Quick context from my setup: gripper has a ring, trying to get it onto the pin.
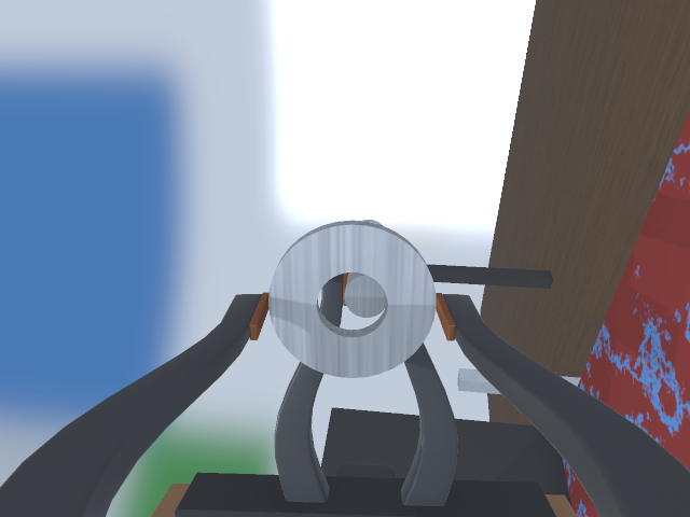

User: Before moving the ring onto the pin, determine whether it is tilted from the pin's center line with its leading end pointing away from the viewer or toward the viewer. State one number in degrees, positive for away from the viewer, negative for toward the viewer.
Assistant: -8
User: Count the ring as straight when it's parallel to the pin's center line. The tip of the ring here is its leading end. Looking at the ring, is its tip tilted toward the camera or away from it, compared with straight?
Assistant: toward
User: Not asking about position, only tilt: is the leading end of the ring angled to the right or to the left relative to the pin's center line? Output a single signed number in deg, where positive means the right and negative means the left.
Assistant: -3
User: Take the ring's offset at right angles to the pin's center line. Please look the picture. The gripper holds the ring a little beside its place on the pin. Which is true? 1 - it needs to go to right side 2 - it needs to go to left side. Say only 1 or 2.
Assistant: 1
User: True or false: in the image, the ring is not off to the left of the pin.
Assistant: False
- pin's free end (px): (366, 296)
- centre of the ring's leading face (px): (352, 298)
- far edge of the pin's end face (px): (364, 317)
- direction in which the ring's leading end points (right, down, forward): [0.01, -0.34, 0.94]
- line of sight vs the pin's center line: 15 degrees
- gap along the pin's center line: 3.3 mm
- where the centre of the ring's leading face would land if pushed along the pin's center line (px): (352, 295)
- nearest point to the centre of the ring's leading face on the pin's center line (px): (366, 299)
